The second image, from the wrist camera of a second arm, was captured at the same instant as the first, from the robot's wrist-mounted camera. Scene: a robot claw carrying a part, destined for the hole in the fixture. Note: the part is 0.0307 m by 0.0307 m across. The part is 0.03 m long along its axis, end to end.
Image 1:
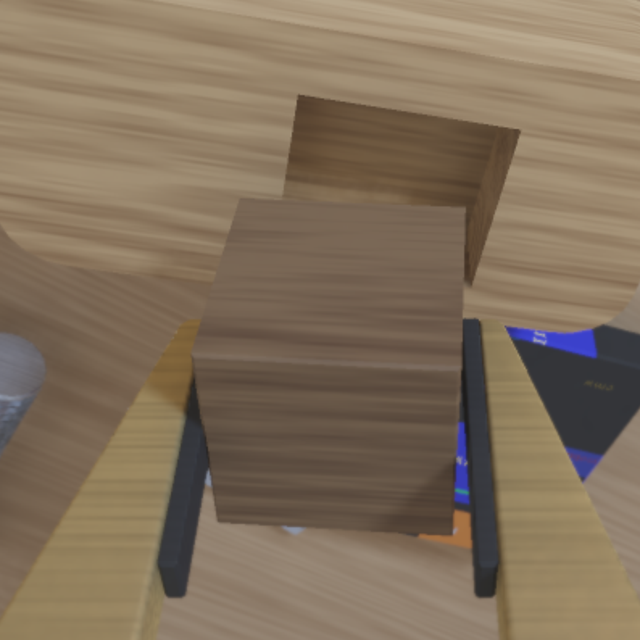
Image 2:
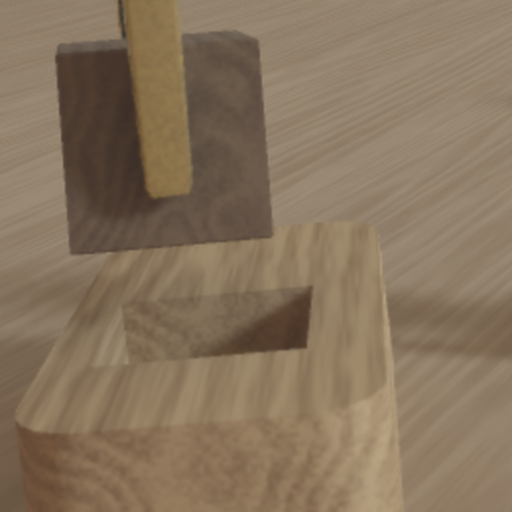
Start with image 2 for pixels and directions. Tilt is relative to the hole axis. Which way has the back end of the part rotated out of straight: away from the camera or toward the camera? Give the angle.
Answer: Away from the camera, 3°
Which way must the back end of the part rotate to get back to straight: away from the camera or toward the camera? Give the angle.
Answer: Toward the camera, 3°
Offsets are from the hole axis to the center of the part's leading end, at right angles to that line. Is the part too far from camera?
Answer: Yes
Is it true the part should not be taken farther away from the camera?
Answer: Yes
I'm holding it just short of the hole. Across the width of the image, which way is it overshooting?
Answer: To the left.
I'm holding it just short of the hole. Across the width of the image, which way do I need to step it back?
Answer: To the right.
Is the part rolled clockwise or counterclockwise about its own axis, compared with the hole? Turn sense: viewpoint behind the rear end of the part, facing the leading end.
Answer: Counterclockwise
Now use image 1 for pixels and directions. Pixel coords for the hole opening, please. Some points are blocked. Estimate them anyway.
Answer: x=390, y=198
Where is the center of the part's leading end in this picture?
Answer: x=354, y=286
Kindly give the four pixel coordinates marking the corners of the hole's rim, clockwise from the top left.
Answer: x=297, y=94, x=521, y=129, x=471, y=288, x=272, y=260
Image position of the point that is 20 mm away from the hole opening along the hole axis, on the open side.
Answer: x=388, y=291
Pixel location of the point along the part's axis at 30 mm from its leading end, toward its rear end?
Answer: x=330, y=451
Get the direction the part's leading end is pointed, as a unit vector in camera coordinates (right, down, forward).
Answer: [0.07, -0.58, 0.81]
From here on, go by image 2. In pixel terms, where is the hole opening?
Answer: x=207, y=324
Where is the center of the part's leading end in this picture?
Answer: x=166, y=229
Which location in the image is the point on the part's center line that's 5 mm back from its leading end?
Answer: x=164, y=198
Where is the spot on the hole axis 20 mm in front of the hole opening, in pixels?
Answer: x=191, y=199
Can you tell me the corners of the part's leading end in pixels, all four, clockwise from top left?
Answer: x=73, y=222, x=249, y=207, x=270, y=237, x=72, y=255
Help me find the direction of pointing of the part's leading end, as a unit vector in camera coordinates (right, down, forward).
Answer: [0.07, 1.00, 0.00]
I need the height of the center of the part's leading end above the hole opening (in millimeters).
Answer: 14.6 mm
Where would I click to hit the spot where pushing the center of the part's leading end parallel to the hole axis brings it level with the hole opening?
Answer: x=177, y=319
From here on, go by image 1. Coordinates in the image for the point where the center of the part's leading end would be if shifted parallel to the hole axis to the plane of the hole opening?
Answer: x=358, y=219
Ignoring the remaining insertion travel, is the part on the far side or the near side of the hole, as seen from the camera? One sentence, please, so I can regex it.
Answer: It is on the far side.
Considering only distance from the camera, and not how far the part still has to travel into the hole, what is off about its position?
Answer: It is too far from the camera
